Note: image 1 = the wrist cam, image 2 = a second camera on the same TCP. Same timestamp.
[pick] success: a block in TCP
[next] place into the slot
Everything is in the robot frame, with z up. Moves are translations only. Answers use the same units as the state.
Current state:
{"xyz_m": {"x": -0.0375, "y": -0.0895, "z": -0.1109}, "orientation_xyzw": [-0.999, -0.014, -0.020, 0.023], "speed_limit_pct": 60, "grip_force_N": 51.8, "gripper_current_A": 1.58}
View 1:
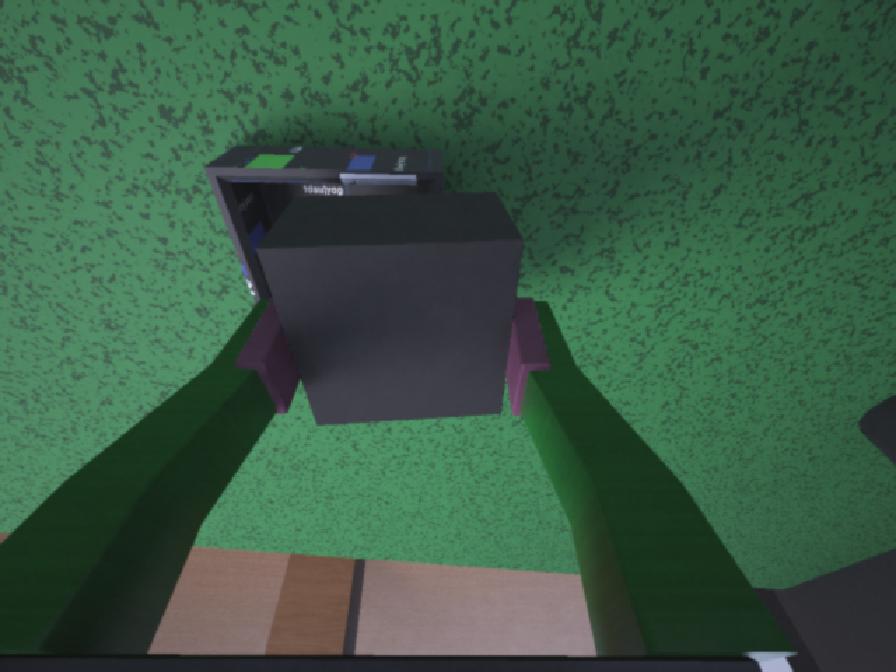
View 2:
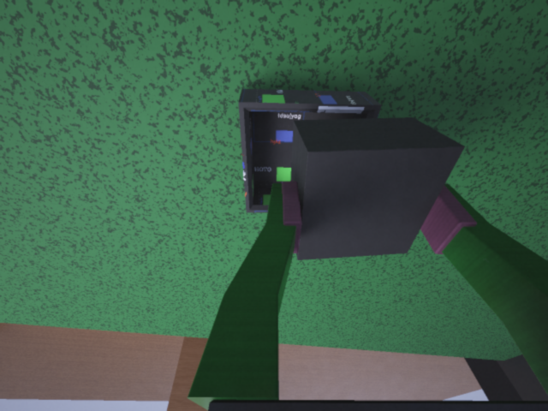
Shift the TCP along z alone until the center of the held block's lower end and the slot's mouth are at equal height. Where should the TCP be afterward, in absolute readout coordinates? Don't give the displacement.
{"x": -0.0375, "y": -0.0895, "z": -0.1159}
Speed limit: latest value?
60%
